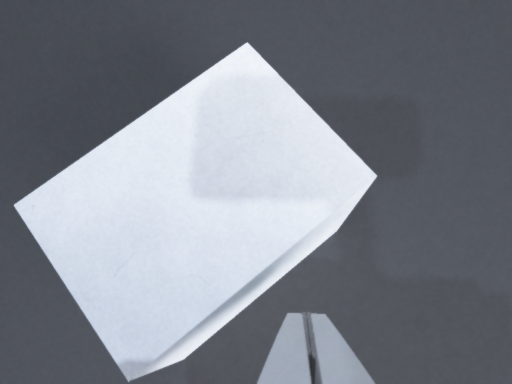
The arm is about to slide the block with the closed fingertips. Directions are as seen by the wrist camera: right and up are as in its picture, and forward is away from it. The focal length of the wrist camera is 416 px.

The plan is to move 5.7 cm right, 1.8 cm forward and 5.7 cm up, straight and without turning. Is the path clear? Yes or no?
Yes
